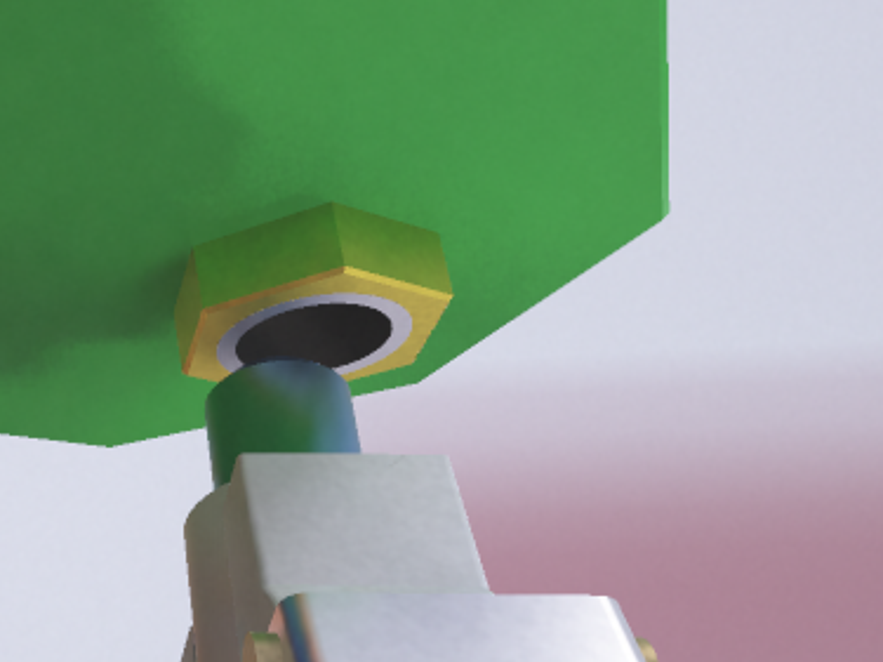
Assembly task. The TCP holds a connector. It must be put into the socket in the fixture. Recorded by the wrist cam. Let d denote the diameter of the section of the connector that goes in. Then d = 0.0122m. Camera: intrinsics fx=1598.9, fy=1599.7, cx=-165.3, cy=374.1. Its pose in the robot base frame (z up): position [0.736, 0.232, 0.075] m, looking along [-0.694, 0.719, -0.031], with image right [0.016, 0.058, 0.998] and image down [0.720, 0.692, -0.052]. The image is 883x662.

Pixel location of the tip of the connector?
(274, 385)
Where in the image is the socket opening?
(313, 339)
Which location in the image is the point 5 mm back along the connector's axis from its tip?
(281, 433)
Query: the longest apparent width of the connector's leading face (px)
102 px
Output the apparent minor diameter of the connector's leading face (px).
56 px
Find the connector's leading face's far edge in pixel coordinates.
(279, 412)
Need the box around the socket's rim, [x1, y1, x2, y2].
[235, 302, 391, 374]
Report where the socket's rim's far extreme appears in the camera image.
(317, 371)
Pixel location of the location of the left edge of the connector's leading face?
(224, 393)
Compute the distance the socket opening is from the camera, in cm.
14.1 cm
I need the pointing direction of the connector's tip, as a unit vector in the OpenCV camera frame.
[0.04, -0.81, 0.59]
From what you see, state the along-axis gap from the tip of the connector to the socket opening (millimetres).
2 mm
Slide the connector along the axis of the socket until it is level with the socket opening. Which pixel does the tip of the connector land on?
(270, 364)
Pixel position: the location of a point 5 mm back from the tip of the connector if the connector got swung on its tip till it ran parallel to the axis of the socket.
(283, 438)
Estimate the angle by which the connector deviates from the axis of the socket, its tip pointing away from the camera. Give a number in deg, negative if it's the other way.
11
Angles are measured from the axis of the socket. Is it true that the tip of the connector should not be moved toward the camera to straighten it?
No
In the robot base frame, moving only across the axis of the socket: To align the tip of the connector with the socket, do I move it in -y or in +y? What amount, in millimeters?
-y, 4 mm
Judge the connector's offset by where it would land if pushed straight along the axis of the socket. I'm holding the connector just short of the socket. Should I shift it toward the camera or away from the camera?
I should shift it toward the camera.
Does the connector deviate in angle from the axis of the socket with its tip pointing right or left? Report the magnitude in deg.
Right, 1 deg
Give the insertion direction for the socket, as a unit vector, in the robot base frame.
[-0.95, -0.30, 0.00]
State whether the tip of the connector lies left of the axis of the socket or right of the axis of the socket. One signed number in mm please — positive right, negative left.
-4
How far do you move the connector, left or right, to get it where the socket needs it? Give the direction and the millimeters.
4 mm right
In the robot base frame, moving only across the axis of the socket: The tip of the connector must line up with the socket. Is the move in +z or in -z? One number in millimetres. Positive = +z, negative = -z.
3
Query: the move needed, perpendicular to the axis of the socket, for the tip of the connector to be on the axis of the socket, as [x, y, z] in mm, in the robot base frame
[1.3, -4.0, 2.8]
